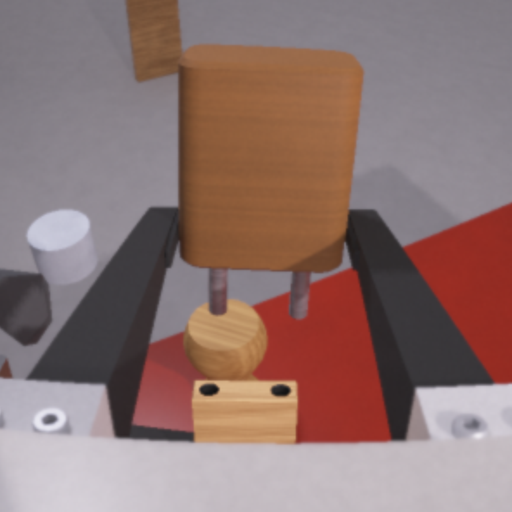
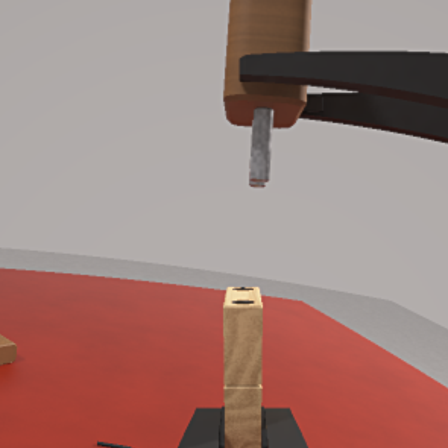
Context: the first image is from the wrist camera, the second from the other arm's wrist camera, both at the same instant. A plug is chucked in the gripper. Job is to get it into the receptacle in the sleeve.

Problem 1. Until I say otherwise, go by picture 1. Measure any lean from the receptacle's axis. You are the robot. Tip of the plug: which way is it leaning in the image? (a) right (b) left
b
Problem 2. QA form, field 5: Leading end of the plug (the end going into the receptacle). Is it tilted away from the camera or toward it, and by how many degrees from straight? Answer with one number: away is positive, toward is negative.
3°
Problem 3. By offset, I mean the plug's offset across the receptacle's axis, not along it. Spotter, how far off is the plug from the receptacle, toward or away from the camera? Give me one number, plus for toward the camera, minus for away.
+3.7 mm
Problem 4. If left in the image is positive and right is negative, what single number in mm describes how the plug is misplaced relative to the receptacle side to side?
-3.2 mm
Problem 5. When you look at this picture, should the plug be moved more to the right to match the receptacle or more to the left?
left
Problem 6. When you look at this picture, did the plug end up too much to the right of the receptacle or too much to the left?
right
